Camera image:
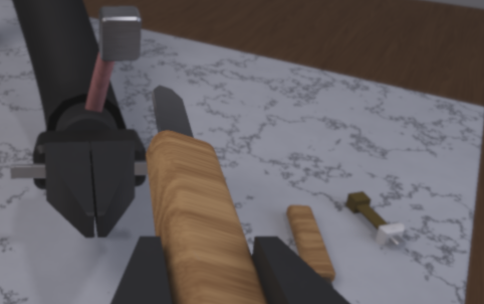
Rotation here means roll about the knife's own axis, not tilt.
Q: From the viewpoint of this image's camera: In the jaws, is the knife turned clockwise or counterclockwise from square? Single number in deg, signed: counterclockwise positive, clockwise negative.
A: -19
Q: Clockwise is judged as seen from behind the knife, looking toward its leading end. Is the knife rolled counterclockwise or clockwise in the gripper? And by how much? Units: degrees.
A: 19° clockwise
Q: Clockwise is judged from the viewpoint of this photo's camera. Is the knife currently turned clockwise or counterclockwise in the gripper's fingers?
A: Clockwise
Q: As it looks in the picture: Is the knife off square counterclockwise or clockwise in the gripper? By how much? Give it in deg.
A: 19° clockwise
